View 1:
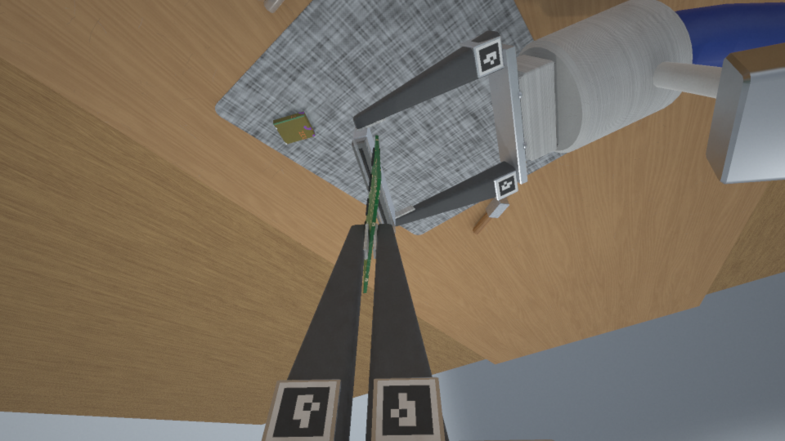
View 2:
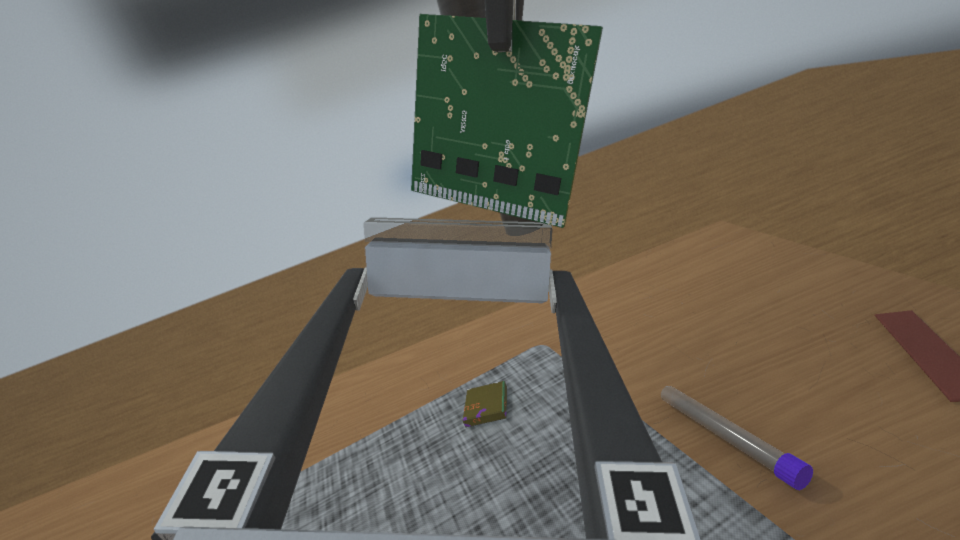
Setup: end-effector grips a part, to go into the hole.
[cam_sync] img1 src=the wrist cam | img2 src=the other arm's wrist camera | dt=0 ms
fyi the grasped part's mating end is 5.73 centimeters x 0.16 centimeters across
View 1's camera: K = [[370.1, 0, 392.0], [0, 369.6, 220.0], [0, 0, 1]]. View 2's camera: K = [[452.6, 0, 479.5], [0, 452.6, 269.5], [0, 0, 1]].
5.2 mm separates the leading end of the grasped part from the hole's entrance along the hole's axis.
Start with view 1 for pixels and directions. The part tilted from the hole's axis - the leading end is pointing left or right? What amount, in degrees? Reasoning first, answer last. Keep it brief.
Leading end at (371, 185)
50 mm back along its center line: (371, 233)
If it were straight, that would be at (366, 244)
The difference has a component of 4.0 px right
At about 2.29 px/mm, that's 4.0 / 2.29 = 1.7 mm
Its tail end leans asin(1.7 / 50) = 2° that way, so its leading end points left
So: 2° left
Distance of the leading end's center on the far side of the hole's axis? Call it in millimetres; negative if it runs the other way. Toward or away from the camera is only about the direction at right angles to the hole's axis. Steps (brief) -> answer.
View 1: leading end at (371, 185), hole at (375, 193)
View 2: leading end at (482, 207), hole at (458, 222)
Let g be the gap along the axis, d the offset away from view 1's camera, and s the offset to the right in view 1
s ≈ -2.7 mm
In view 1 it looks -4.0 mm out along the axis: 0.53 g + 0.85 d + 0.01 s = -4.0
In view 2 it looks 4.9 mm out along the axis: 0.97 g + 0.1 d - 0.2 s = 4.9
Solving: g = 5.3 mm, d = -8.0 mm
So: -8.0
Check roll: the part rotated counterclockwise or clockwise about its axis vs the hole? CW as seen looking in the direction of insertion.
clockwise
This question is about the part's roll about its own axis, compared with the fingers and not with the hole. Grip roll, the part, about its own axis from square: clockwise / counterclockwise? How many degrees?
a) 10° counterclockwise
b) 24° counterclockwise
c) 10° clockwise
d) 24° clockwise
c
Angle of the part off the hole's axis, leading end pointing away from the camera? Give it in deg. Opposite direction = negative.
7
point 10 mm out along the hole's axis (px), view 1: (374, 202)
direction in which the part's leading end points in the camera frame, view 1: [-0.05, -0.49, 0.87]
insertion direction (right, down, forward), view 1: [-0.01, -0.59, 0.81]
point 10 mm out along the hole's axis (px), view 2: (458, 193)
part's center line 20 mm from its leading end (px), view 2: (489, 147)
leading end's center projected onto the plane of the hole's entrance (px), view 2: (482, 223)
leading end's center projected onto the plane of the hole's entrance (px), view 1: (371, 181)
